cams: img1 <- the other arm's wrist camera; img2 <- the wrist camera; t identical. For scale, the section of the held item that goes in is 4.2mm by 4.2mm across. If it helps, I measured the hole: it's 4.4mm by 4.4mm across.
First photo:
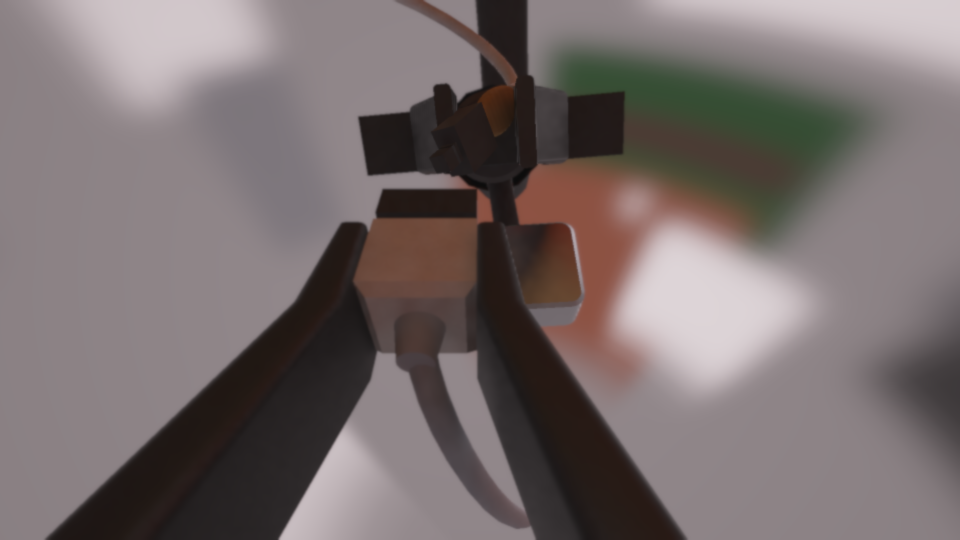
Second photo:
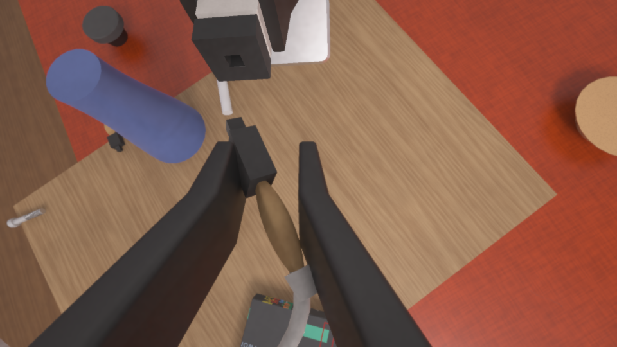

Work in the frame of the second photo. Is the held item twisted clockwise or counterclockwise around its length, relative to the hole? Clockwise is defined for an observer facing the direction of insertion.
clockwise

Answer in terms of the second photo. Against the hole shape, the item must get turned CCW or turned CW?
CCW

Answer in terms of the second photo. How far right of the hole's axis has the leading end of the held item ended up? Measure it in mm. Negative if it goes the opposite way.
+1.1

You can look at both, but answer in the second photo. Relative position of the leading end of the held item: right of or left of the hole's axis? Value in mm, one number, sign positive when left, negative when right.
-1.1

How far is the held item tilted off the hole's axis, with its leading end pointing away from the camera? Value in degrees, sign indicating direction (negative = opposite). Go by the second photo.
+10.4

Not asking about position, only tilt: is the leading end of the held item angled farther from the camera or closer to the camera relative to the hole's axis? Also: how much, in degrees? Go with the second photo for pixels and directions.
10.4° farther

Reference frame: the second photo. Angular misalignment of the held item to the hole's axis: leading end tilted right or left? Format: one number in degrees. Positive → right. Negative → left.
-23.1

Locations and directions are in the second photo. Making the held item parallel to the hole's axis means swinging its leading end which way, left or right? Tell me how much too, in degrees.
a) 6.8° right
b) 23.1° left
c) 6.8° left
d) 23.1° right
d

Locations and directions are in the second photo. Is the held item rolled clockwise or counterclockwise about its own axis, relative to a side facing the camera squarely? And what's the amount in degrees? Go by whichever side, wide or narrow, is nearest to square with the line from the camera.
16.4° clockwise

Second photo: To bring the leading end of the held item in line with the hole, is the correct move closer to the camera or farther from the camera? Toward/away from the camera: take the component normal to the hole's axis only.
closer

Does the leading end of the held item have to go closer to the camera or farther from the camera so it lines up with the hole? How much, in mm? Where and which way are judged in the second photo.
2.4 mm closer

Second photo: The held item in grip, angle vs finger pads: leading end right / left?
left

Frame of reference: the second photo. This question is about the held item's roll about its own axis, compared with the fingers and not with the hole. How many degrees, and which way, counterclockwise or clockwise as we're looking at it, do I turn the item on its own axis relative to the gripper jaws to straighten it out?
18.3 degrees counterclockwise
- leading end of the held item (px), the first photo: (439,164)
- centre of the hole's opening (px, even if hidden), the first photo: (433,226)
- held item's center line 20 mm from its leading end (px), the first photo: (478,127)
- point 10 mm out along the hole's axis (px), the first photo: (437,196)
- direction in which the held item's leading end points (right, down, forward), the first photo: [-0.43, 0.64, -0.64]
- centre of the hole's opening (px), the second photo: (234,61)
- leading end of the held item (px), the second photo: (233,122)
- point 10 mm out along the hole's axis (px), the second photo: (232,91)
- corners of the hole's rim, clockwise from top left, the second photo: (224,56), (239,55), (244,66), (230,67)
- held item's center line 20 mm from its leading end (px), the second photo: (260,186)
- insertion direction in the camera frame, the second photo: [-0.01, -0.96, 0.29]
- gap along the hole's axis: 18.1 mm
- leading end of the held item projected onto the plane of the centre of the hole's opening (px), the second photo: (238,67)
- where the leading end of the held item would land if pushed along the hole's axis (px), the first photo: (432,215)

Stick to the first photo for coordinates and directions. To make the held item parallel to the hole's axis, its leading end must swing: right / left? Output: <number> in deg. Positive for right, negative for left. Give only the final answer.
+24.7

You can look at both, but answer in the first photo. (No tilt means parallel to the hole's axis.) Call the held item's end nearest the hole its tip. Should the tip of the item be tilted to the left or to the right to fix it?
The tip should be tilted to the right.

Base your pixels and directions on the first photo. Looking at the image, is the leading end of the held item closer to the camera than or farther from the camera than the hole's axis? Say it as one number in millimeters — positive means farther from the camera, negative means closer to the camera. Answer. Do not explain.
-2.5

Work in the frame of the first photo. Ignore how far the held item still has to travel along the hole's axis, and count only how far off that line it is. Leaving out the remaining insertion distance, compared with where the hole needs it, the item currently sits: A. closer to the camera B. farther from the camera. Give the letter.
A
